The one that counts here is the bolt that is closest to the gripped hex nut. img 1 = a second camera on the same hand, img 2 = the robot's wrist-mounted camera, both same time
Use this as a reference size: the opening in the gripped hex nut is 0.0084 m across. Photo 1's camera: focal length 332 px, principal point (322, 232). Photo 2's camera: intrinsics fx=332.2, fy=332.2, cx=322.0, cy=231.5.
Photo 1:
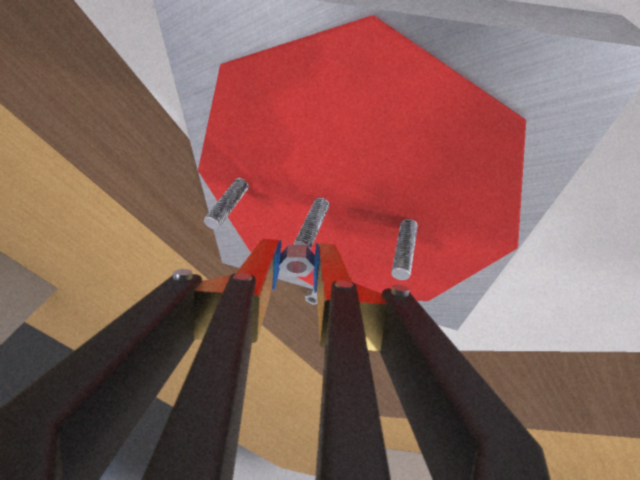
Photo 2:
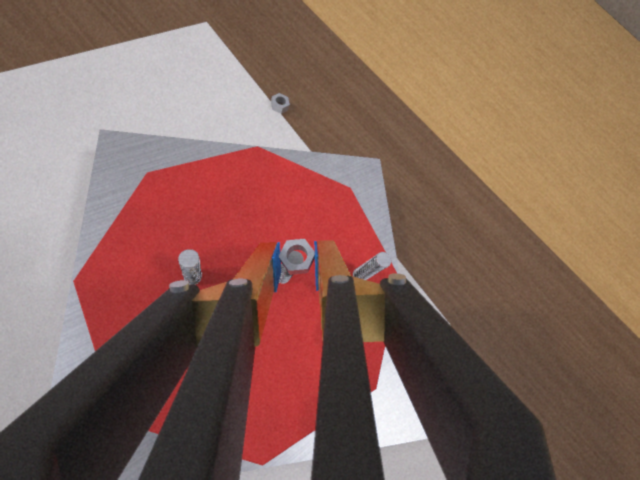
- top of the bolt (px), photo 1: (301, 247)
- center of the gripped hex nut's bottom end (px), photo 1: (297, 254)
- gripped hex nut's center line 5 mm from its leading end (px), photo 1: (297, 263)
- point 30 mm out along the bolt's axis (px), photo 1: (275, 305)
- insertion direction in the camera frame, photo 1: [0.29, -0.69, 0.67]
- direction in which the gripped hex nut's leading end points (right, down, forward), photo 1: [0.02, -0.74, 0.67]
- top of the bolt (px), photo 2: (295, 258)
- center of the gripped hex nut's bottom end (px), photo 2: (297, 259)
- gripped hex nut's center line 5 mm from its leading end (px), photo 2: (297, 255)
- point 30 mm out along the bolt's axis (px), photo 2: (313, 234)
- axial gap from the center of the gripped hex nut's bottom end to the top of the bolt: 5.3 mm
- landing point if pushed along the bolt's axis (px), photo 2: (295, 263)
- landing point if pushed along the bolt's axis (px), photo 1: (302, 245)
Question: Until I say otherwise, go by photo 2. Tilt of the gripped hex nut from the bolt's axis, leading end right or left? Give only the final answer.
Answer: right
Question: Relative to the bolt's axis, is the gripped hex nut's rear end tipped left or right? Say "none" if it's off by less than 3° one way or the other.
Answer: left
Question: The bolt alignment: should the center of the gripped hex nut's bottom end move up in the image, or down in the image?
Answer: up
